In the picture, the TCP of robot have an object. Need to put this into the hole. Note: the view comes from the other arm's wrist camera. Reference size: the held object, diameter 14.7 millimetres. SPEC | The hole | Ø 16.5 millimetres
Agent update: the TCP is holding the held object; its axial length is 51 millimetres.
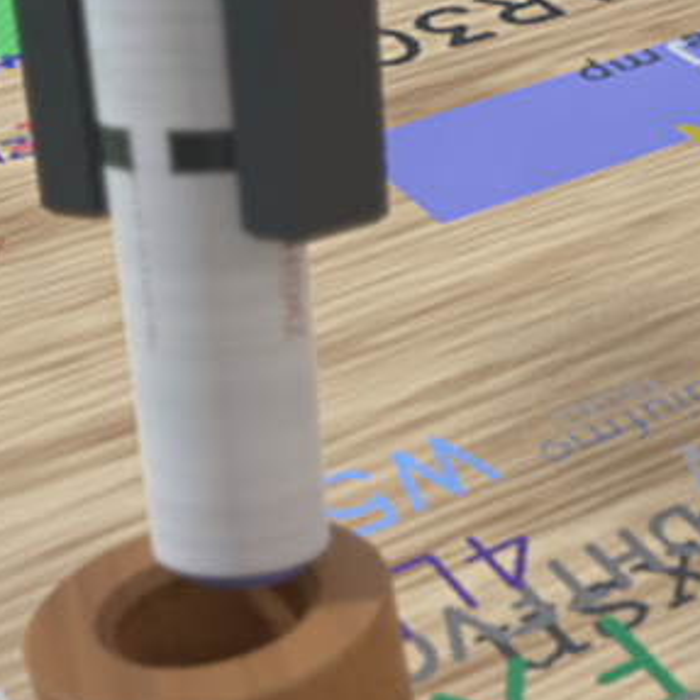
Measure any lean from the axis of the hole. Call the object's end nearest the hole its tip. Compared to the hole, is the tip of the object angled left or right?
Left.

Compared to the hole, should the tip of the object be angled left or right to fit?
Right.

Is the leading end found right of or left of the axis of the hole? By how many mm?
3.7 mm right

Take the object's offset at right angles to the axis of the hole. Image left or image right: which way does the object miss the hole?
Image right

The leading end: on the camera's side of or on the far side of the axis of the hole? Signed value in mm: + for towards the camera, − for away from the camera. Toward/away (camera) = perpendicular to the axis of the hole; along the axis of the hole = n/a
-3.2

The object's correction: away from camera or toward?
Toward the camera.

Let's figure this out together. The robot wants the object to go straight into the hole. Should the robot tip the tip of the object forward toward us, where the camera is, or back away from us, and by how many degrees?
Back away from us, 7 degrees.

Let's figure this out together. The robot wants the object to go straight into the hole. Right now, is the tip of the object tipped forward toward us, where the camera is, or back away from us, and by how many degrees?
Forward toward us, 7 degrees.
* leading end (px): [244, 563]
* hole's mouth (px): [208, 603]
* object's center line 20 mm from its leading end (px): [221, 333]
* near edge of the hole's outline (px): [219, 654]
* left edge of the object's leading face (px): [180, 570]
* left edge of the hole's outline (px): [109, 626]
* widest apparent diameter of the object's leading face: 127 px
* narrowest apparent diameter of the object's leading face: 47 px
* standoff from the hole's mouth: 1.1 mm
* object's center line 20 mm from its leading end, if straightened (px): [191, 347]
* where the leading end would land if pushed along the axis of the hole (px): [246, 574]
